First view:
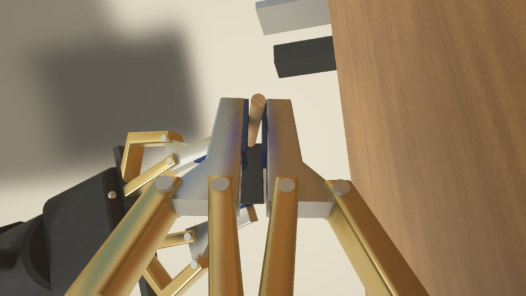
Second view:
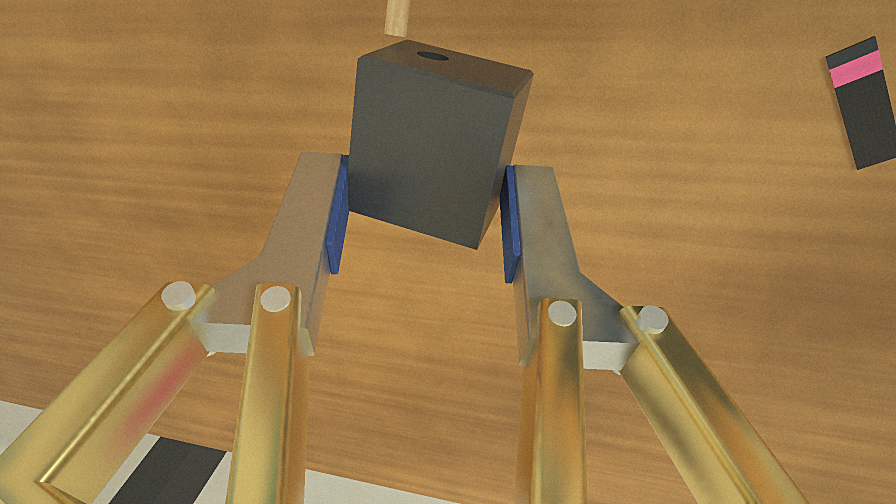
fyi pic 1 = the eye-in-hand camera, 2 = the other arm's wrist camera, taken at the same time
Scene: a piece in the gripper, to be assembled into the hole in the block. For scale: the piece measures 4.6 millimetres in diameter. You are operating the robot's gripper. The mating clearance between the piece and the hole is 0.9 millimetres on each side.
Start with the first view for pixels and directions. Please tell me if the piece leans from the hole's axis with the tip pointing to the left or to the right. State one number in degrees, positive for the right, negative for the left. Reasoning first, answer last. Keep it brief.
Tip at (250, 142)
50 mm back along its center line: (256, 108)
If it were straight, that would be at (236, 117)
The difference has a component of 20.3 px to the right
At about 3.07 px/mm, that's 20.3 / 3.07 = 6.6 mm
Its rear end leans asin(6.6 / 50) = 8° that way, so its tip points to the left
So: -8
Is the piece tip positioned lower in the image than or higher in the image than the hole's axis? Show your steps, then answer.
Tip at (250, 142), hole at (241, 163)
Gap along the axis ≈ 1.1 mm
Pushed straight in, it lands at (251, 142)
Its miss has a component of 21.1 px toward the top of the picture
Scale that way ≈ 2.05 px/mm
Offset = 21.1 / 2.05 = 10.3 mm
So: Higher
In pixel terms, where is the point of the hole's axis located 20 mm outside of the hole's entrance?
(235, 159)
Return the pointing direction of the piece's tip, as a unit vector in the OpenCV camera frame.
[-0.08, 0.20, 0.98]
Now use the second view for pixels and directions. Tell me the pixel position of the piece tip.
(395, 35)
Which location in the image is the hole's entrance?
(432, 55)
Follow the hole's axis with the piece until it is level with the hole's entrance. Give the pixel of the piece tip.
(394, 40)
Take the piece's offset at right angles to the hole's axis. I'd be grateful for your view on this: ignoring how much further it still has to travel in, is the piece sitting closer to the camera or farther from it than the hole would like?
farther
